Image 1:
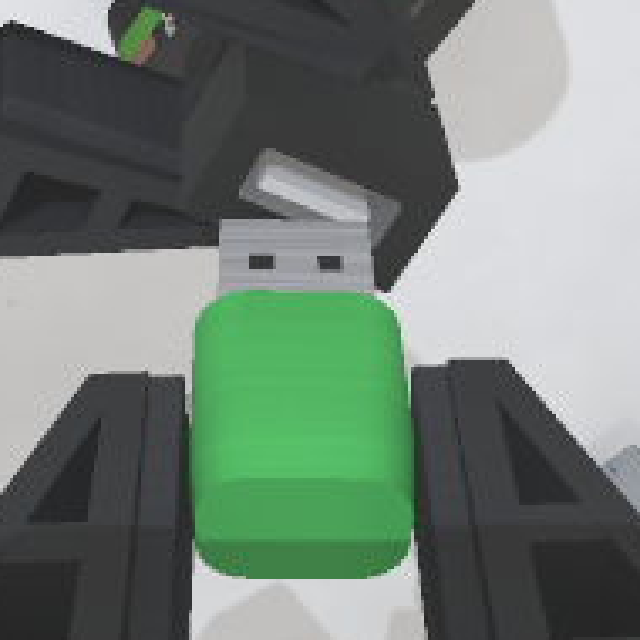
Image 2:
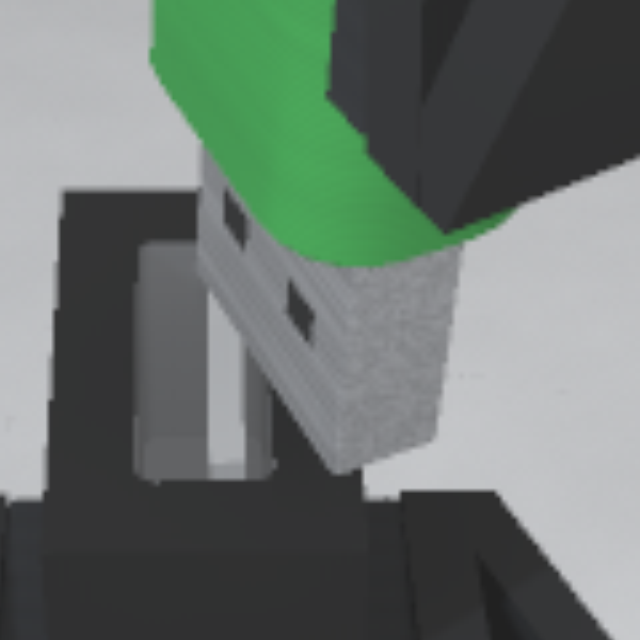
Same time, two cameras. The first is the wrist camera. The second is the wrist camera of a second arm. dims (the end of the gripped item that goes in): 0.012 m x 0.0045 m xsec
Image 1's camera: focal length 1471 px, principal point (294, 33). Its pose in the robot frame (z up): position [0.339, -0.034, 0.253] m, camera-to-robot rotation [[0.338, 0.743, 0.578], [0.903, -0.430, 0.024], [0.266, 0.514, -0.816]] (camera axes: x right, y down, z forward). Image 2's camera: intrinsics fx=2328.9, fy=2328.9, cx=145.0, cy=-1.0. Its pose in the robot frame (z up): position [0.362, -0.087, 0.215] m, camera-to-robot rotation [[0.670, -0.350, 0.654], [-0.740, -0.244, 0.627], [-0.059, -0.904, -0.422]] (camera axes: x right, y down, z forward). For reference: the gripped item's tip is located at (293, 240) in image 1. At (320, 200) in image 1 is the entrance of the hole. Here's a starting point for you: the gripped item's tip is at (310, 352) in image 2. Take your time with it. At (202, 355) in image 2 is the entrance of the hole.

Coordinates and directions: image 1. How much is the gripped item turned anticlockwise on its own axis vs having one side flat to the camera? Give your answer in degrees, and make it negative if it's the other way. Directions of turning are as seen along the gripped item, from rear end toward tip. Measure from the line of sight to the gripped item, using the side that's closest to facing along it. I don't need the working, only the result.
-4
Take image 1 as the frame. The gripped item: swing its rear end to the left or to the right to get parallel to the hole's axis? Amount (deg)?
Right, 2 deg
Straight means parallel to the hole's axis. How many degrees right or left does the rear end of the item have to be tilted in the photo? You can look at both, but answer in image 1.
2° right.
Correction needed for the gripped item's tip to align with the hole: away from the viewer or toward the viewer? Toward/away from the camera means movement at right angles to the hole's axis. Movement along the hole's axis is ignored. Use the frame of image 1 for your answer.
Toward
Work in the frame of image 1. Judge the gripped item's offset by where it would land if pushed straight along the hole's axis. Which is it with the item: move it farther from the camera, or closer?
Move it closer to the camera, 3.4 mm.
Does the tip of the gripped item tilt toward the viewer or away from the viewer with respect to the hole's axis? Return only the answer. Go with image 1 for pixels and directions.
Toward
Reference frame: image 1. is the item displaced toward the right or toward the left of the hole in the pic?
toward the left
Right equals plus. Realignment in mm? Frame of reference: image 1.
2.5 mm
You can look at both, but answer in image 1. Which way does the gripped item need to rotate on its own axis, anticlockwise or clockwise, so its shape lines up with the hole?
Clockwise
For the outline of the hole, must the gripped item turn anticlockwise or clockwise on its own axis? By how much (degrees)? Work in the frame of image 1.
Clockwise, 25 deg
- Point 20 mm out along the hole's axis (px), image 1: (340, 365)
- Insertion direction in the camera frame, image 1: [-0.05, -0.47, 0.88]
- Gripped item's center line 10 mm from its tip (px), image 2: (328, 164)
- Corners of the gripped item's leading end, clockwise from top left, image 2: (192, 269), (291, 237), (438, 443), (333, 481)
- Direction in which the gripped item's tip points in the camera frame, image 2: [-0.02, 0.78, 0.62]
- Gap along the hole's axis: 0.4 mm
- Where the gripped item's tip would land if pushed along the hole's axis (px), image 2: (310, 359)
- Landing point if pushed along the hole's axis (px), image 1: (292, 237)
